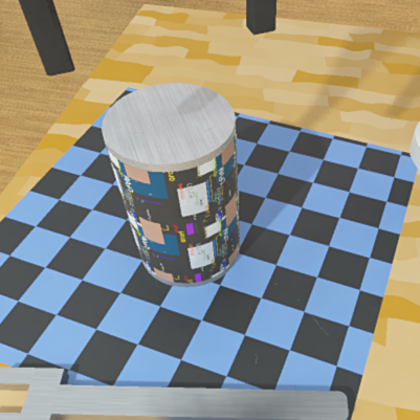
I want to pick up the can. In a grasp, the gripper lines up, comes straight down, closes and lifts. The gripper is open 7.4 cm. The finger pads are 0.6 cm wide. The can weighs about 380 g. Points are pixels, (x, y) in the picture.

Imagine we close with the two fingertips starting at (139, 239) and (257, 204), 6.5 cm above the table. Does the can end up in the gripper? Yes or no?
No
